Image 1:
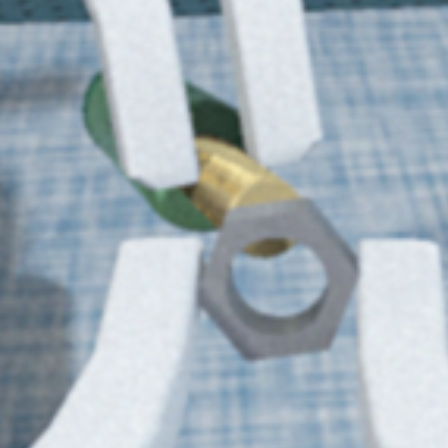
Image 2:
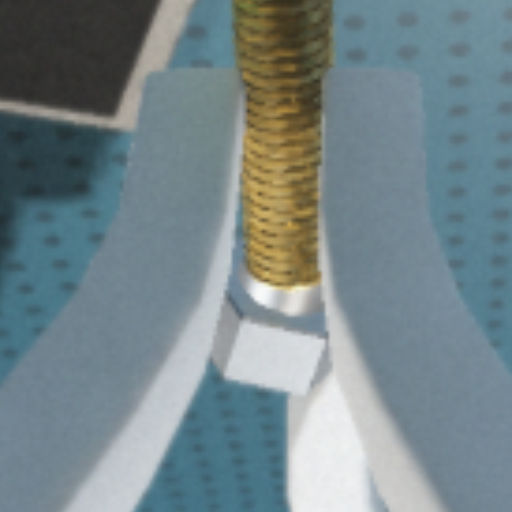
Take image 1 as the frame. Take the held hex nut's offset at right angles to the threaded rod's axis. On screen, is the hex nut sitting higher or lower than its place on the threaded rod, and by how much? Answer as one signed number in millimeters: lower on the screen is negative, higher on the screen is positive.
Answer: -3.7 mm
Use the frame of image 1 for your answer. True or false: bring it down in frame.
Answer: False
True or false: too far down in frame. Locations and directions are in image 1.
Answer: True
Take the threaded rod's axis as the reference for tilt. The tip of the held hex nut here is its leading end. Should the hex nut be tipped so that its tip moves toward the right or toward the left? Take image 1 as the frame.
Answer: Its tip should move toward the left.
